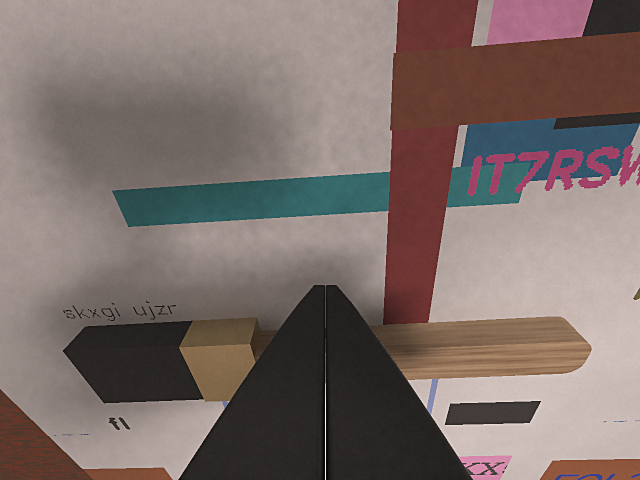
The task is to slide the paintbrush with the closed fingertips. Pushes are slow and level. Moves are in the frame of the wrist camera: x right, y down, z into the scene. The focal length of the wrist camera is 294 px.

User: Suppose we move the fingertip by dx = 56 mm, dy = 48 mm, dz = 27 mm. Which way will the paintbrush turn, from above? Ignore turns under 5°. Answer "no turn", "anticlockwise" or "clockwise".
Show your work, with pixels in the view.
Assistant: The push goes from (325, 293) to (455, 394).
In the view, it goes mostly right.
The center of mass is at (289, 357). Projected to the push's height, it's at (288, 361).
The push's line passes above the center of mass.
Pushing right, above the center of mass, turns it clockwise.
Answer: clockwise
